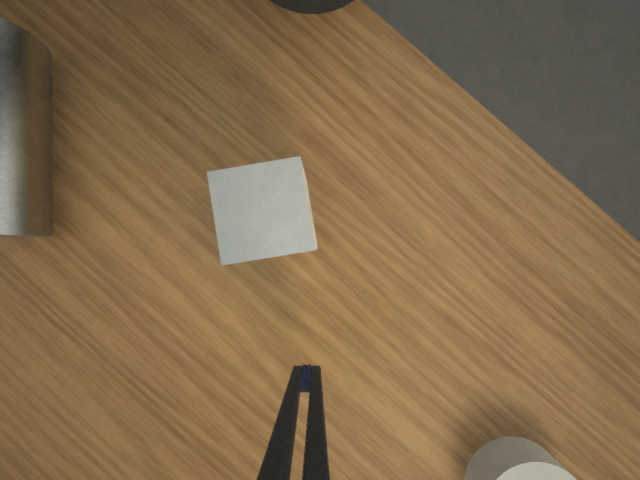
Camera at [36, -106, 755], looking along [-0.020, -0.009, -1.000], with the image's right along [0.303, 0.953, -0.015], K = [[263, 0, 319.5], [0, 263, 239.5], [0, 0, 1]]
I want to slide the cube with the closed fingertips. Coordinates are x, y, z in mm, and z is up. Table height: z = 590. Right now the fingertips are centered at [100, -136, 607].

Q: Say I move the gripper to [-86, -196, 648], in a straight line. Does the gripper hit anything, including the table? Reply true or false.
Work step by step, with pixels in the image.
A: Path of the gripper's tip: [307, 369] to [31, 32]
Height above the table: 17 mm to 58 mm
After 73 mm, a finger hits the cube at [229, 262].
Answer: true

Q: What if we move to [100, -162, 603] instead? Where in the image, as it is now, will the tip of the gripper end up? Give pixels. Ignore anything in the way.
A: [265, 379]
